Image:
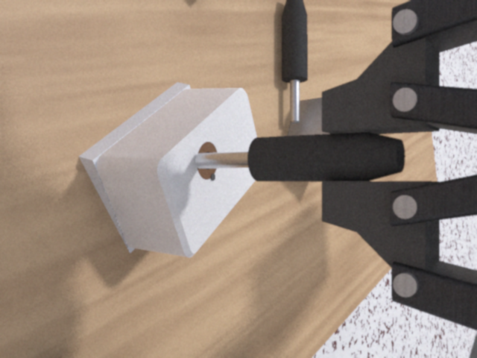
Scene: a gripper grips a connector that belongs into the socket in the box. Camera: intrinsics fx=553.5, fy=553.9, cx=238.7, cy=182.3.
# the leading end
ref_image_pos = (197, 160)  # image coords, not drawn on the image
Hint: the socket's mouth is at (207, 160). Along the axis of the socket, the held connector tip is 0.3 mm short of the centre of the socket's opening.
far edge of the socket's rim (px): (212, 161)
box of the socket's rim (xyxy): [202, 151, 212, 169]
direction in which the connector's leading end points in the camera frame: [-0.85, 0.00, 0.52]
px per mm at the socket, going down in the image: 3.8
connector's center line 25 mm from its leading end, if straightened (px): (285, 166)
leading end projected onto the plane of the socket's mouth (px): (197, 160)

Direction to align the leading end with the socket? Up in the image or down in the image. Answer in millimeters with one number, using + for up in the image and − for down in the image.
0.2

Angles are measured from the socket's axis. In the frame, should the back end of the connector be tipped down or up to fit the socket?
down

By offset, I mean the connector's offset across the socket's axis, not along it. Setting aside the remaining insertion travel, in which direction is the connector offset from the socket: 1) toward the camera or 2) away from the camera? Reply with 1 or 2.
1

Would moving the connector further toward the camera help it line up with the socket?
No

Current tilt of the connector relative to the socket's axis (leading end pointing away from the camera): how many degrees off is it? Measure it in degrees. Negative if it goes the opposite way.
1
